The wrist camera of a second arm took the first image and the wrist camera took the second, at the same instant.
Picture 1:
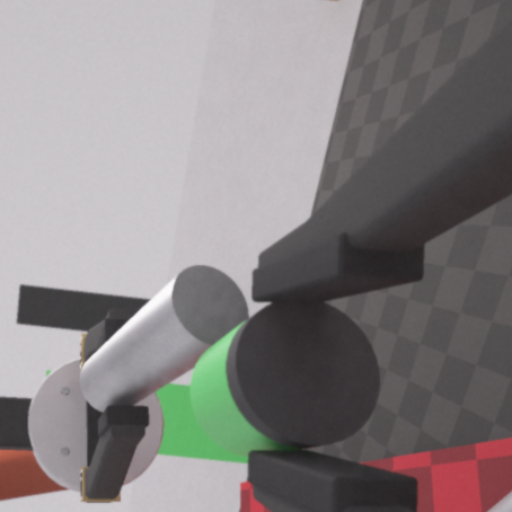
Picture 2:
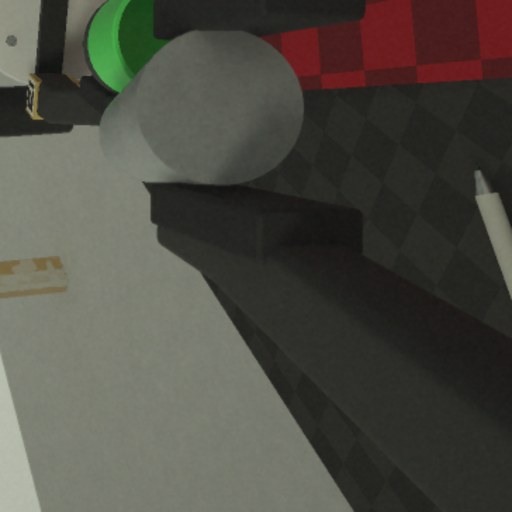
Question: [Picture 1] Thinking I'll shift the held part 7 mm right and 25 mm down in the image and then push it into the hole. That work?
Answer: No. Swing the held part's rear end 12.2° right and 5.6° up in the image, pivoting on its tip. Then make that move, and push it straight in.
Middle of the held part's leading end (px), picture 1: (211, 304)
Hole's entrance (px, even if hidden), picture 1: (248, 395)
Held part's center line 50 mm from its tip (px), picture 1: (129, 367)
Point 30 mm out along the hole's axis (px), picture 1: (205, 415)
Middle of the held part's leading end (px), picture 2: (147, 134)
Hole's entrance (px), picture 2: (172, 35)
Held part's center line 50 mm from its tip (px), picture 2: (191, 116)
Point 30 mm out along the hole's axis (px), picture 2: (230, 20)
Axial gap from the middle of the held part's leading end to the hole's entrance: 3 mm
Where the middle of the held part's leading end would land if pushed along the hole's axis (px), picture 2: (143, 133)
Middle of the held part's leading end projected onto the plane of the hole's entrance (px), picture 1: (215, 300)
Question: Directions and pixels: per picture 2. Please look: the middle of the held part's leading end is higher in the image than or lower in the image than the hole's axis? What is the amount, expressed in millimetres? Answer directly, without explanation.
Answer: Lower, 24 mm
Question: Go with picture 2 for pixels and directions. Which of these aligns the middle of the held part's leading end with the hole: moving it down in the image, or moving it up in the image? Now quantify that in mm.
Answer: Up, 24 mm
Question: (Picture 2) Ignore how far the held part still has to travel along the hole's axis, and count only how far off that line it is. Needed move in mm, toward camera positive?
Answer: -10 mm
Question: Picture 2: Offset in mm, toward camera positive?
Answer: 10 mm
